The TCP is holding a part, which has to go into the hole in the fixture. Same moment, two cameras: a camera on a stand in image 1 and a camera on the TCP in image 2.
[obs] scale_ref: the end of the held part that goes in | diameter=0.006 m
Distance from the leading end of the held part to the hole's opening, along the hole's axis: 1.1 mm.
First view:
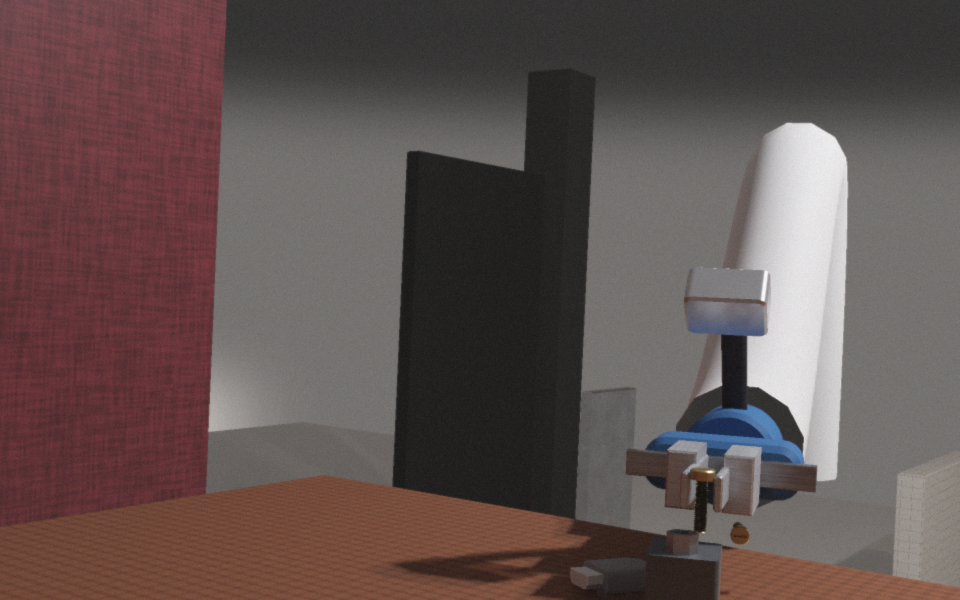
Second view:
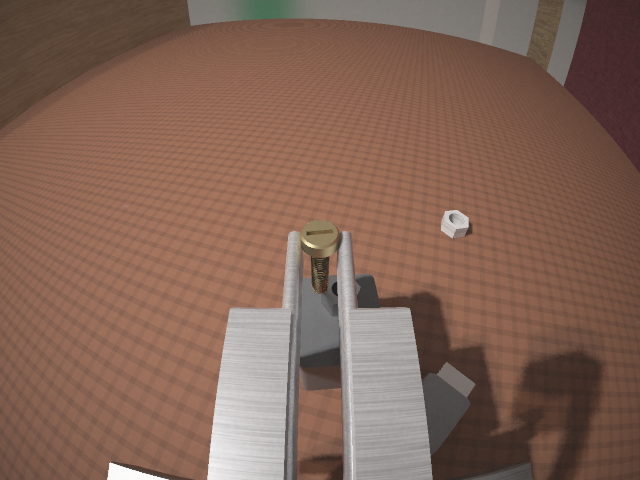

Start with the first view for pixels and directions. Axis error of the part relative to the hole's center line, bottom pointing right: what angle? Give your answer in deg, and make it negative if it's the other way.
0

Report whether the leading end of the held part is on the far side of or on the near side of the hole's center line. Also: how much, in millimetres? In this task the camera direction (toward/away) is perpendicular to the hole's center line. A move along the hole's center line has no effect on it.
0.9 mm to the near side

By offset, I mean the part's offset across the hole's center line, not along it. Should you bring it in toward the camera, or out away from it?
Out away from it
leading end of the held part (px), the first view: (699, 531)
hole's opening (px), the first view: (682, 532)
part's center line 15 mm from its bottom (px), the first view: (701, 498)
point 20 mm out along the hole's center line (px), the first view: (684, 488)
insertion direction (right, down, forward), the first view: [-0.04, 1.00, 0.01]
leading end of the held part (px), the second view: (320, 287)
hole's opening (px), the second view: (341, 288)
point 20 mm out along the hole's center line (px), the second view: (344, 253)
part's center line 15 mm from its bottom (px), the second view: (320, 261)
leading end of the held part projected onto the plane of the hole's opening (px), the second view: (320, 289)
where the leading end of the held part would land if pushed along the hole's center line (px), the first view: (699, 534)
